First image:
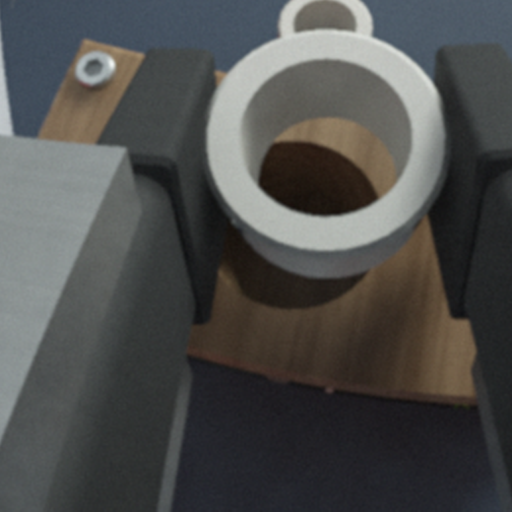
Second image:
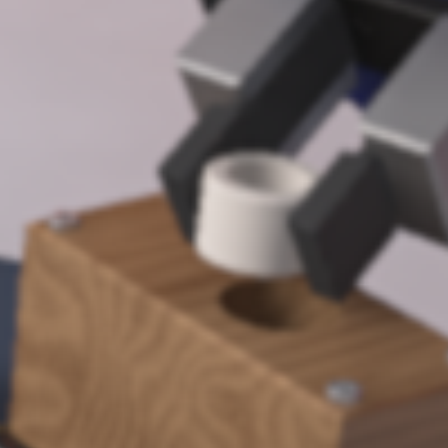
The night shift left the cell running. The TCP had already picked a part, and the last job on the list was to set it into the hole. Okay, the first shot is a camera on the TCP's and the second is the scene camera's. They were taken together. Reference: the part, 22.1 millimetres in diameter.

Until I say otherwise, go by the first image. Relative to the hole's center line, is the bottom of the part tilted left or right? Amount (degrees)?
0°
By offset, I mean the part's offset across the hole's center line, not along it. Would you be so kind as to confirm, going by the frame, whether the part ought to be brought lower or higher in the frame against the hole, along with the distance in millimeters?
Lower, 2 mm
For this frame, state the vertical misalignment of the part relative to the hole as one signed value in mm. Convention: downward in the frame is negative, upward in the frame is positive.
+2 mm
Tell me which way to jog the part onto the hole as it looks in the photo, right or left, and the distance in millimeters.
Left, 4 millimeters
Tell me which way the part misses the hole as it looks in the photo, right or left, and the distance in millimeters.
Right, 4 millimeters
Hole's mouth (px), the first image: (292, 222)
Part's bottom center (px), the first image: (327, 179)
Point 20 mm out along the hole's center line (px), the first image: (279, 171)
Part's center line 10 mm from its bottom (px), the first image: (326, 150)
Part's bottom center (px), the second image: (258, 250)
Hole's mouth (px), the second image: (279, 304)
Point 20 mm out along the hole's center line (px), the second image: (291, 204)
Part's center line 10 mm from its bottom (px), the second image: (264, 199)
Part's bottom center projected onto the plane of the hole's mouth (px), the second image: (252, 300)
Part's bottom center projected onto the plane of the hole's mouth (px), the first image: (327, 204)
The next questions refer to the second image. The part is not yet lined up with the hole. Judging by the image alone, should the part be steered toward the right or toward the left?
Toward the right
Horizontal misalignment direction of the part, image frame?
left
